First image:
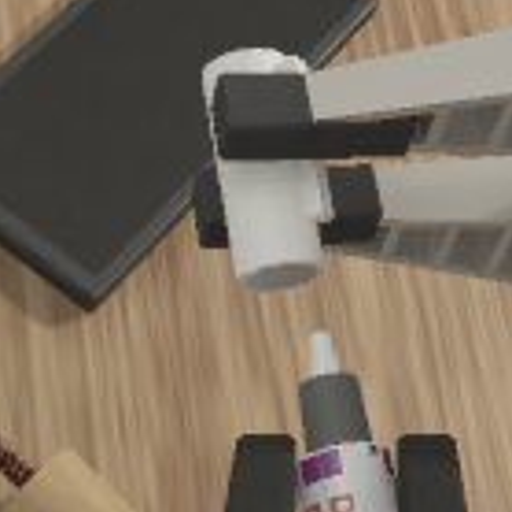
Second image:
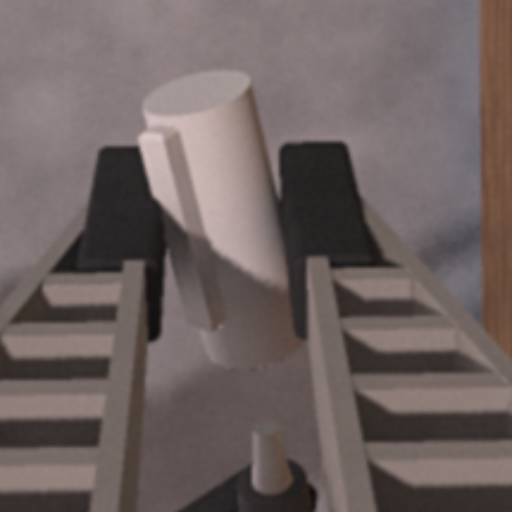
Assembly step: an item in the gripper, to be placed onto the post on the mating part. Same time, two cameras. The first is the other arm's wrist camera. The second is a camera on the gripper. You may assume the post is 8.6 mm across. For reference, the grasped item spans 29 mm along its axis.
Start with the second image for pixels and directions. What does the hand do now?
Tilt the item's tail end 6° right, pivoting on its leading end. Shift the item 3 mm to the near side. Then guide it straight on.

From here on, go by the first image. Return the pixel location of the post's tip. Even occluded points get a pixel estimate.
[319, 336]

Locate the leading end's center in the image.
[281, 278]

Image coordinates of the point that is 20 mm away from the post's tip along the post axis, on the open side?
[293, 197]

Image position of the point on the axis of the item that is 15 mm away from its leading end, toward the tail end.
[262, 169]

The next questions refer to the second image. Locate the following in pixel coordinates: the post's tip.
[265, 428]

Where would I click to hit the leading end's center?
[258, 339]

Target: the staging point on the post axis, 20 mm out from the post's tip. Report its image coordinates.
[245, 262]

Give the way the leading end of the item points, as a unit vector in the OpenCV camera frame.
[0.23, 0.95, 0.22]

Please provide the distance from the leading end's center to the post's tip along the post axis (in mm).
9

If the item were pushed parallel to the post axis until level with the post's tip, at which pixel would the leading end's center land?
[266, 407]

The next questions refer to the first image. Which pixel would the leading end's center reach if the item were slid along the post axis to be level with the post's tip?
[292, 338]

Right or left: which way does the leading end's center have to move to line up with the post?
right
